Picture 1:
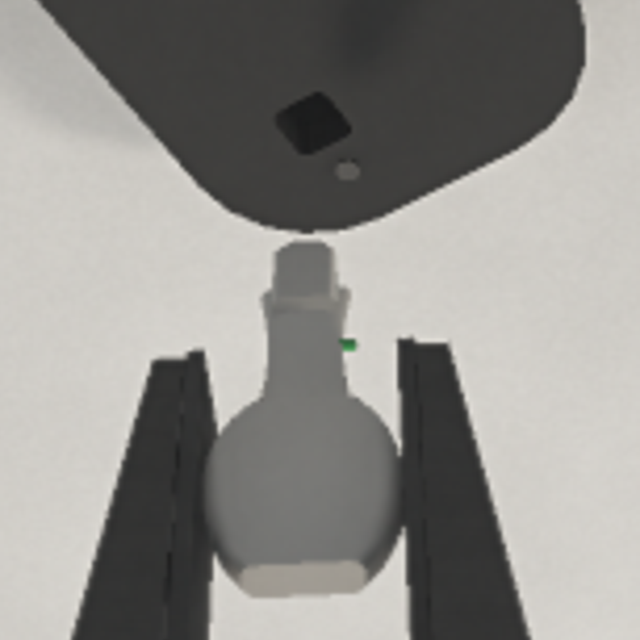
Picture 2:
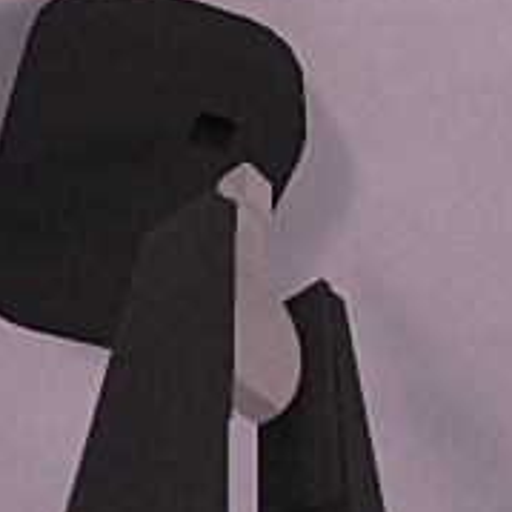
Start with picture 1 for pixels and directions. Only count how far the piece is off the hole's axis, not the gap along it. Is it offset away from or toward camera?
Away

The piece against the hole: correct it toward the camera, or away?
toward the camera

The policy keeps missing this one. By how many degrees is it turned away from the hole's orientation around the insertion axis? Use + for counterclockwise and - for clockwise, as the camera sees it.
-29°
